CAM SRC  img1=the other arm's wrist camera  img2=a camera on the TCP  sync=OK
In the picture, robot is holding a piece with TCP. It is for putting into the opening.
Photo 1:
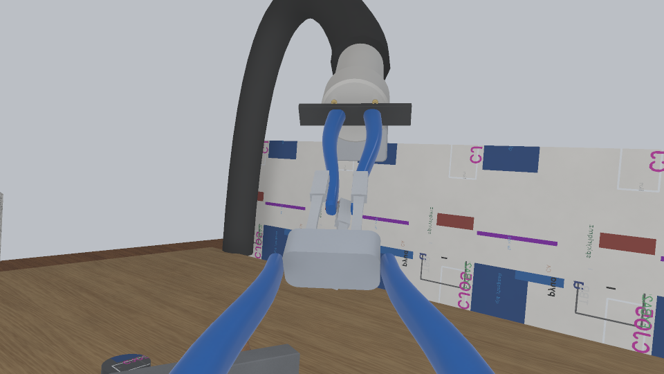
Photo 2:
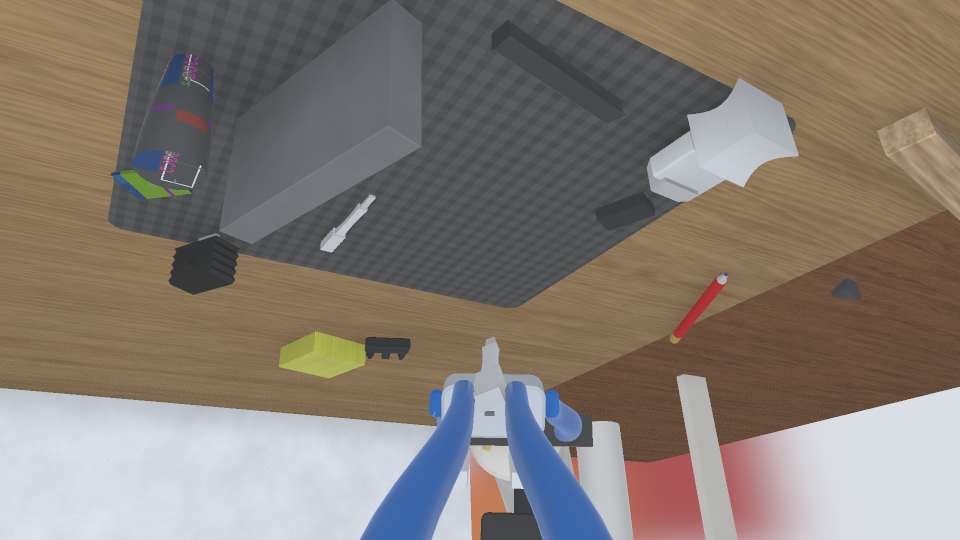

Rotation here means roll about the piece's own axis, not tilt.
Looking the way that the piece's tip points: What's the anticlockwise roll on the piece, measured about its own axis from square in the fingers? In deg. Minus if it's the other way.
+23
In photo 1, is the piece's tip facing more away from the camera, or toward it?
Toward
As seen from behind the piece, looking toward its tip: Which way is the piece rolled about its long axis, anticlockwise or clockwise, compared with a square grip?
Anticlockwise
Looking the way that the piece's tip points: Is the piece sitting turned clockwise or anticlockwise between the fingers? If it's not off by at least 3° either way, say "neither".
Anticlockwise
